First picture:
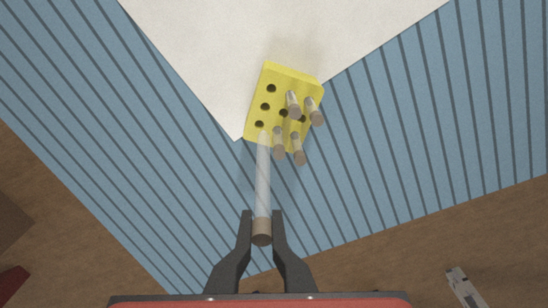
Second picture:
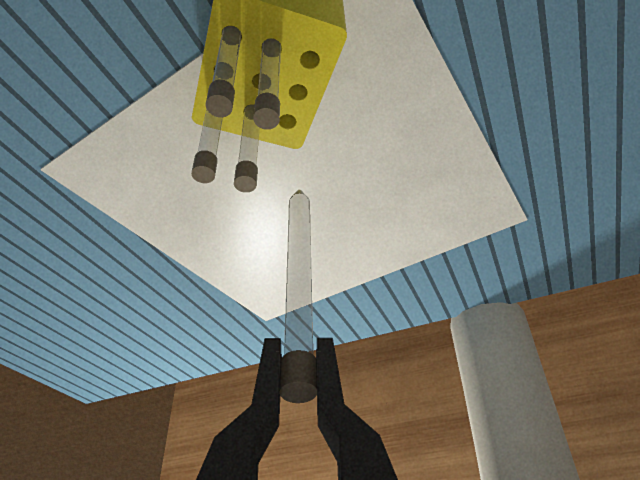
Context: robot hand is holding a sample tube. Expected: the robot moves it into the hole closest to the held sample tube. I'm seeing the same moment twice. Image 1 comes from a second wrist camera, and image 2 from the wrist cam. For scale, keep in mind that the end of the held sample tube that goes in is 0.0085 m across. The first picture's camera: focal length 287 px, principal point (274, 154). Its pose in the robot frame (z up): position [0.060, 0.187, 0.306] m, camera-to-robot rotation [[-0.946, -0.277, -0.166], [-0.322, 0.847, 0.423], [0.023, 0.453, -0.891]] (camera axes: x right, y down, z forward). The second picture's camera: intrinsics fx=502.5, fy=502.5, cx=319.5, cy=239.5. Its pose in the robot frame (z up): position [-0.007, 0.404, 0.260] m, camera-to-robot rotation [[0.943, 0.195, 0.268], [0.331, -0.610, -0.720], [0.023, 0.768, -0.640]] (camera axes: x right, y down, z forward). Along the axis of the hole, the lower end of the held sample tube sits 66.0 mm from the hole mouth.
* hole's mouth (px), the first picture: (265, 107)
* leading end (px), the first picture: (263, 131)
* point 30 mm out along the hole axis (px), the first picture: (264, 118)
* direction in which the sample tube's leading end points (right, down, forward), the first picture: [-0.02, -0.60, 0.80]
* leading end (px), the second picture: (299, 191)
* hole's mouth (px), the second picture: (298, 92)
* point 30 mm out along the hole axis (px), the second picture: (297, 130)
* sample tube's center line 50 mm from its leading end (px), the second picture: (299, 276)
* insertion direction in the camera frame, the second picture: [-0.02, -0.77, 0.64]
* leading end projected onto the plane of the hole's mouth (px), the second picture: (299, 97)
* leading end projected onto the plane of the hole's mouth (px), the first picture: (264, 104)

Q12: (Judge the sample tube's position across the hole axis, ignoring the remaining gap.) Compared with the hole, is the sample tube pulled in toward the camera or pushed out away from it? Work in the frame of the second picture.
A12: Pushed out

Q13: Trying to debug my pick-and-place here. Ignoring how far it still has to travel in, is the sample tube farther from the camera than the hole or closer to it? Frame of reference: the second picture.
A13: Farther

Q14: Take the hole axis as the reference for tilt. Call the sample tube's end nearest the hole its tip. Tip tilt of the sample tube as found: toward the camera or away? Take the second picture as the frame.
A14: As found, the tip is tilted 10° away from the camera.

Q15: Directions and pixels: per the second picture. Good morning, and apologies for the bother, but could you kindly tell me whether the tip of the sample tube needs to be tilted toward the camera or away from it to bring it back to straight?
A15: Toward
